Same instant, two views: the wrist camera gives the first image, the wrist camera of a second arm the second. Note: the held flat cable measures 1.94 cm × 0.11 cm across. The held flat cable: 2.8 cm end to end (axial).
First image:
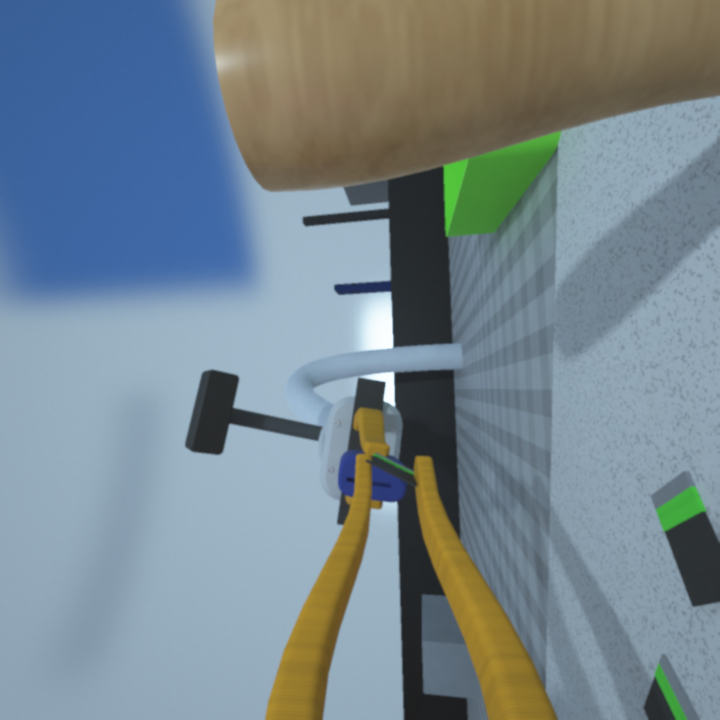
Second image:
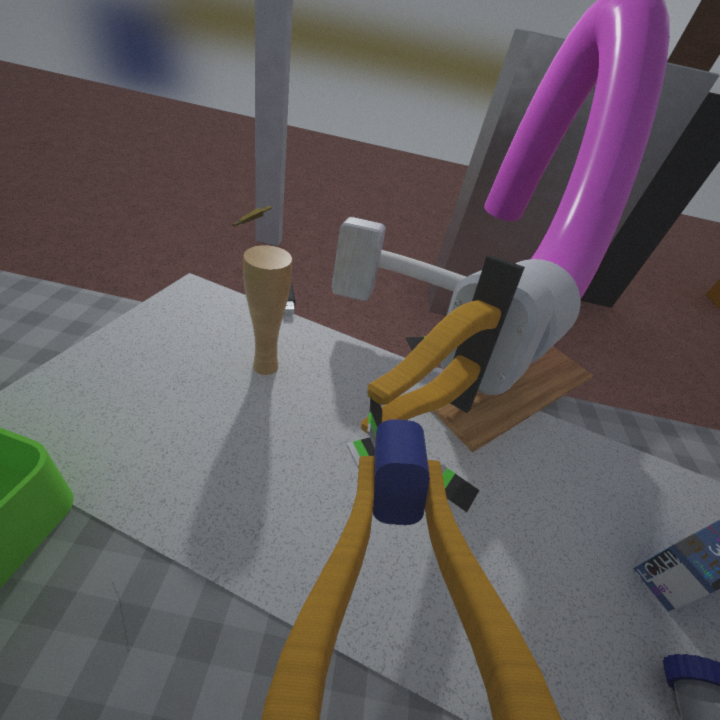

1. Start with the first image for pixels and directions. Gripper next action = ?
Swing the held flat cable's back end 12° right, pivoting on its leading end. Turn it 17° counterclockwise, as seen from its back end. Shift the held flat cable 11 mm left and 9 mm down in the image. Then guide it straight in.
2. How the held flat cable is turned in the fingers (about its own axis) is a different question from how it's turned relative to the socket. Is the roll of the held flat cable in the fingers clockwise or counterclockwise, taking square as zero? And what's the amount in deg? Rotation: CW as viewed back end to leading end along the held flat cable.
23° clockwise
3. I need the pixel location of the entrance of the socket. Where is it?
[369, 482]
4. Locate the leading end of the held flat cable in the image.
[396, 464]
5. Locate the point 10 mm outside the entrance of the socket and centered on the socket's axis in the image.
[371, 487]
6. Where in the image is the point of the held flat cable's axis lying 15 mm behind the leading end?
[393, 468]
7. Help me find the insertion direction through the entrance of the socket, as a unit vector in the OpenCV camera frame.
[-0.03, 0.12, 0.99]
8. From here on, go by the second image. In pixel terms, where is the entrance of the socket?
[402, 445]
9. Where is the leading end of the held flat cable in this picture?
[374, 445]
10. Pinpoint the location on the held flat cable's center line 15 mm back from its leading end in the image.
[376, 417]
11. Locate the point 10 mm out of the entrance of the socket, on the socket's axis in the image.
[401, 429]
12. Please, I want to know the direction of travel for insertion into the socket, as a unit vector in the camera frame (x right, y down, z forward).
[-0.06, 0.51, -0.86]
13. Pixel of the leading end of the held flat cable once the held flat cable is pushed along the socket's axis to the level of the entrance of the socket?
[374, 461]
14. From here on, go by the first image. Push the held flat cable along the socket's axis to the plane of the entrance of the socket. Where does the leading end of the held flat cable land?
[393, 460]
